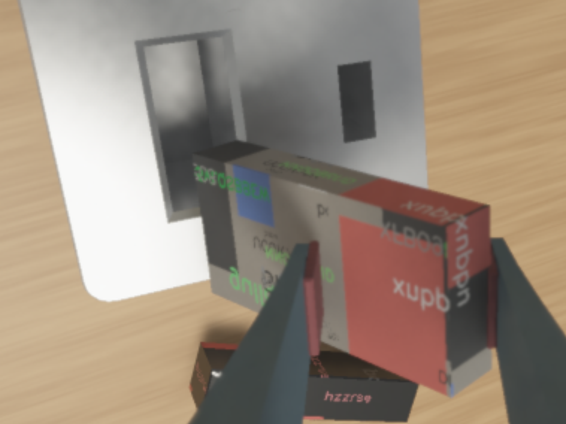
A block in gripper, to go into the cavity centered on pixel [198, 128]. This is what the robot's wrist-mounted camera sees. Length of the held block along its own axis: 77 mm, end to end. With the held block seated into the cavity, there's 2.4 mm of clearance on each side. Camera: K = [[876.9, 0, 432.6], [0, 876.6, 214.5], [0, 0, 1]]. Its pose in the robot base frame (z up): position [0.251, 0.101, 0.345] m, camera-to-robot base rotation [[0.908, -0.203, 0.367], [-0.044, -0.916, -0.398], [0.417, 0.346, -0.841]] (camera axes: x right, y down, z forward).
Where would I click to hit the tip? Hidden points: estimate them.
(224, 216)
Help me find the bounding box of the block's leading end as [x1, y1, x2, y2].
[192, 139, 253, 292]
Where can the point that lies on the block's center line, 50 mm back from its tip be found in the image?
(370, 267)
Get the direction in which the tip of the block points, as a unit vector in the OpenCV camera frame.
[-0.77, -0.22, 0.61]
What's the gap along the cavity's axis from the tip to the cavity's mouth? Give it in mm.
3.4 mm
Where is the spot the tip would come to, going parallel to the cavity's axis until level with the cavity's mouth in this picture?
(221, 212)
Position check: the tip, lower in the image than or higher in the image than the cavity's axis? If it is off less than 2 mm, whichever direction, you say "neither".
Lower
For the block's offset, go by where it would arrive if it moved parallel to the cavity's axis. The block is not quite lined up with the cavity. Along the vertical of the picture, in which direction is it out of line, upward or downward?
Downward
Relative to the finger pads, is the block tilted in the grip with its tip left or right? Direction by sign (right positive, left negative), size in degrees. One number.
-47
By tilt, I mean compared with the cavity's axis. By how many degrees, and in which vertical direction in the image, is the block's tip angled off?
2° down
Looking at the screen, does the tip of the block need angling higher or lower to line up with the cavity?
Higher
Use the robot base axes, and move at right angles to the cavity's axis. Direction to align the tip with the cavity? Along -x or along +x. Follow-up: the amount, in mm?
-x, 2.4 mm
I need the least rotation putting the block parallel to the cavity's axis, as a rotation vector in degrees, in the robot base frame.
[1, -25, 0]
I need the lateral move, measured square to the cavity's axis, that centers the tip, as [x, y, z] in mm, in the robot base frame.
[-2.4, 22.3, 0.0]
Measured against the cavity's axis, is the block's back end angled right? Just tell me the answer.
Yes
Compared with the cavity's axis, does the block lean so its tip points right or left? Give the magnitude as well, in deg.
Left, 25°
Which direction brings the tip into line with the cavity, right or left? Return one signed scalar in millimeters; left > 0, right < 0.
3.4
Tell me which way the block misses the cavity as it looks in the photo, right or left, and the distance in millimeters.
Right, 3.4 millimeters
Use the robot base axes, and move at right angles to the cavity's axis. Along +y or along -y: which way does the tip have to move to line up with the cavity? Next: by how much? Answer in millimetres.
+y, 22.3 mm
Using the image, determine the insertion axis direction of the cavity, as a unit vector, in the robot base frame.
[0.00, 0.00, -1.00]
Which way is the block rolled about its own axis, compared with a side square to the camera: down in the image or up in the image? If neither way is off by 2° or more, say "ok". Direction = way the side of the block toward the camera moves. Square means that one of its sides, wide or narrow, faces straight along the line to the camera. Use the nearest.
Down
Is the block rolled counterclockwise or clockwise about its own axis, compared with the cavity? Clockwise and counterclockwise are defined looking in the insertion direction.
Clockwise
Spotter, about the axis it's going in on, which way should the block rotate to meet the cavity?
Counterclockwise
